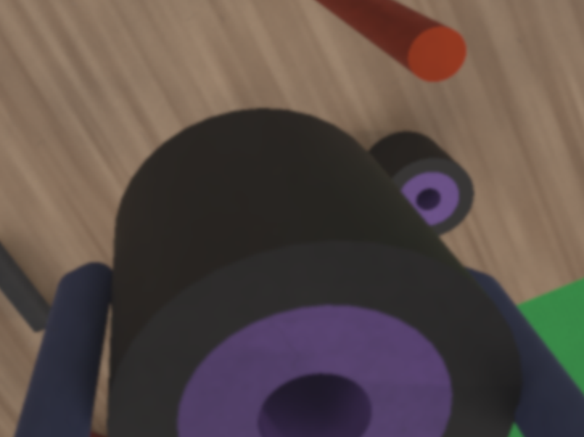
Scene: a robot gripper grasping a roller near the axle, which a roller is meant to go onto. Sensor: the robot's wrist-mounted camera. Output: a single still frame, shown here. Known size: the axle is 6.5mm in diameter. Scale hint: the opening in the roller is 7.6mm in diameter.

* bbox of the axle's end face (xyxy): [408, 26, 466, 82]
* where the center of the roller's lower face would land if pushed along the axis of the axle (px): [235, 171]
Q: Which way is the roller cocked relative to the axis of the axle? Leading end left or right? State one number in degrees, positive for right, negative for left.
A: -3
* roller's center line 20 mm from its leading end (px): [309, 401]
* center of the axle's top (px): [437, 54]
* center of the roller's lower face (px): [252, 232]
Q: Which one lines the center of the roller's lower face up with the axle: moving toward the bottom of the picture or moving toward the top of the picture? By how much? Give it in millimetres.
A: up, 15 mm
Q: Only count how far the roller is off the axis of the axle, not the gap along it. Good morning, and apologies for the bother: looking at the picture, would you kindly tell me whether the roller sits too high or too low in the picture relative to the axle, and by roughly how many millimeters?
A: Too low, by 15 mm
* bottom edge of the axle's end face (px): [433, 82]
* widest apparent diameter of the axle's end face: 61 px
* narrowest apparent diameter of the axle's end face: 52 px
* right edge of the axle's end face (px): [466, 54]
